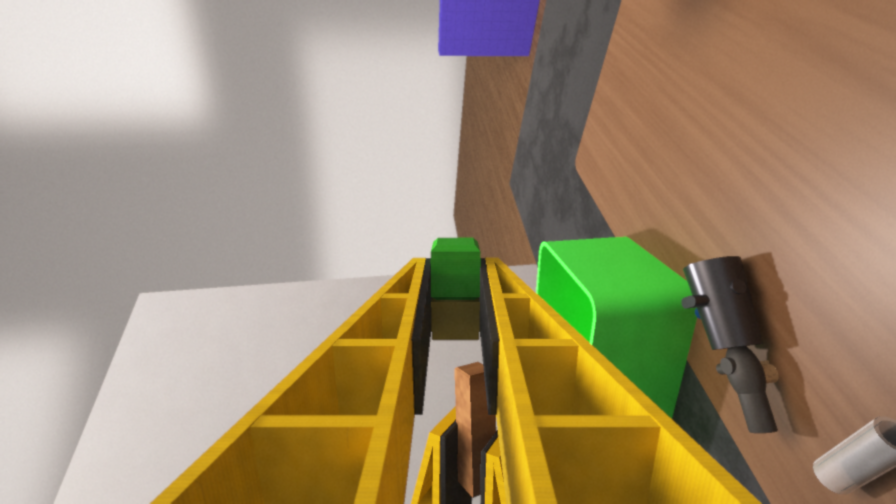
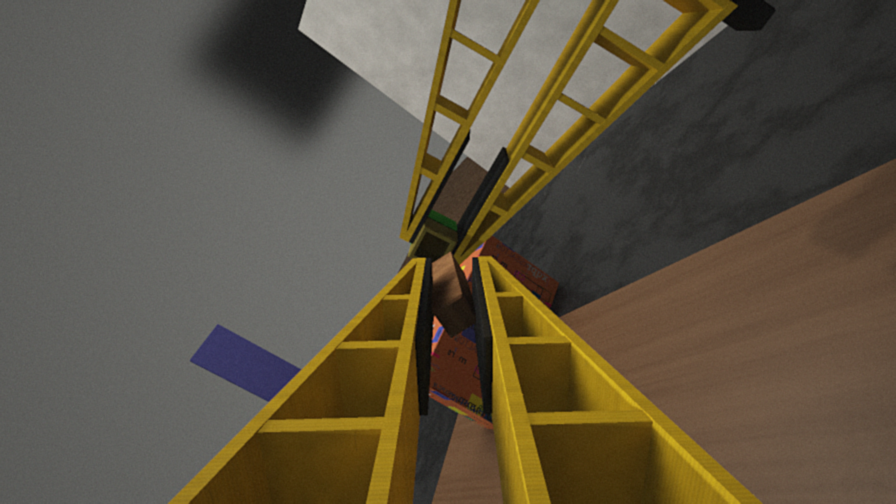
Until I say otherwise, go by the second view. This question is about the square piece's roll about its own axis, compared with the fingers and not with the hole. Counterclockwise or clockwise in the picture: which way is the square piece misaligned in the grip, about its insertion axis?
counterclockwise

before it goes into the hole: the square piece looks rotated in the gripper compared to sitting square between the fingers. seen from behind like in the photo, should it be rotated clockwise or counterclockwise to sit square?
clockwise

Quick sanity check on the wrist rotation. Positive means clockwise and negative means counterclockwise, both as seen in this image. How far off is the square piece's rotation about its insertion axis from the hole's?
30°

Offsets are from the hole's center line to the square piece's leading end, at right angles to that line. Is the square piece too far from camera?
Yes

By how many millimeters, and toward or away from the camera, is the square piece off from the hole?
2.1 mm away from the camera.

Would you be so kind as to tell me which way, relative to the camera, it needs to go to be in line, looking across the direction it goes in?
Toward the camera

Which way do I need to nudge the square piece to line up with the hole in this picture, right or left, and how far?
Left, 4.6 mm

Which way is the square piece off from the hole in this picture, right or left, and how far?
Right, 4.6 mm

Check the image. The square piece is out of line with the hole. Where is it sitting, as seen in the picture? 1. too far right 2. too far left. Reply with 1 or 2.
1

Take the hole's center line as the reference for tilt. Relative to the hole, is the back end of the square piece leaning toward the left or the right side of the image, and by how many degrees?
Toward the right side, 4 degrees

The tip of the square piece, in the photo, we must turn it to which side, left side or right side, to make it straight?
right

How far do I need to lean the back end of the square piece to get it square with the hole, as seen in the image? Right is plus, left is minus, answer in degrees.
-4°

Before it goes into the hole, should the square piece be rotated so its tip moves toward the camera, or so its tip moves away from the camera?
It should be rotated so its tip moves toward the camera.
